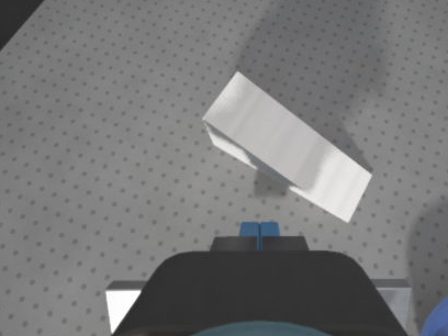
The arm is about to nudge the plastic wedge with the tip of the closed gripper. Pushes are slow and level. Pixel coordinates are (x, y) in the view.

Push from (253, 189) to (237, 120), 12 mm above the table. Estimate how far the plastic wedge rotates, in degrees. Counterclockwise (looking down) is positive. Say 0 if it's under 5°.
-23

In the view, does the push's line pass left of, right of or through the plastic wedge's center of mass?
Left of it

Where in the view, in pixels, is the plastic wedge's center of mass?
(273, 142)

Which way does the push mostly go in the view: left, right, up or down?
up
